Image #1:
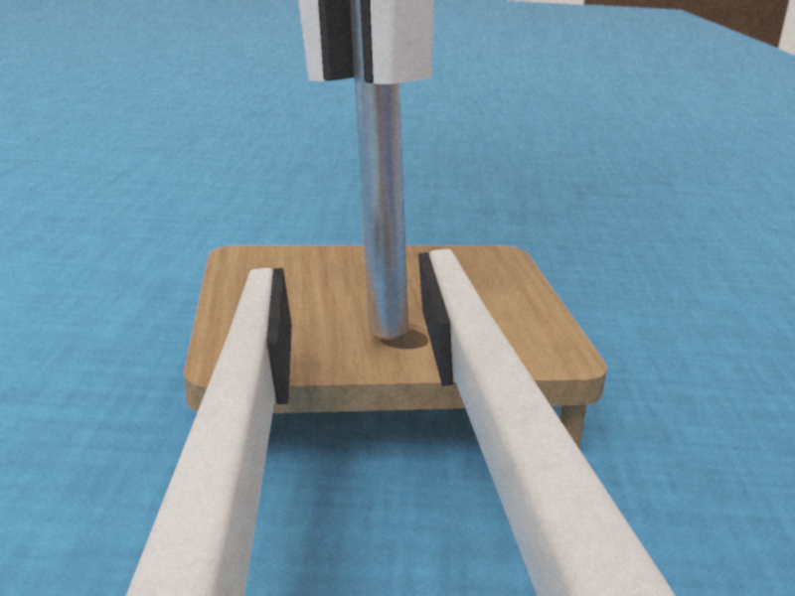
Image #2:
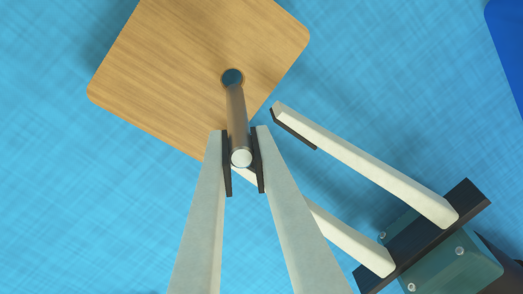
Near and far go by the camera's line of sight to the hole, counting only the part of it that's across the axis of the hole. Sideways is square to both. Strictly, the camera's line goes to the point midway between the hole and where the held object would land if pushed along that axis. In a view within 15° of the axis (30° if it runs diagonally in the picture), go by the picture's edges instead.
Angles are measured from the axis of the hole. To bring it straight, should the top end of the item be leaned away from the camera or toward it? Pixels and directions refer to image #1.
Lean it 4.6 degrees toward the camera.
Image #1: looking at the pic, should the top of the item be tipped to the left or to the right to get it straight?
right
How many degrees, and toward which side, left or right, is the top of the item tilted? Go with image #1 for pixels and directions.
5.2 degrees, left
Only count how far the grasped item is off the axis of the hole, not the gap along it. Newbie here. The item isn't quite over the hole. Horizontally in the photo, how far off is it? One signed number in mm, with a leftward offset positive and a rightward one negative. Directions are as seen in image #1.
+3.3 mm
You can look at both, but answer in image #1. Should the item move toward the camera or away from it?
away
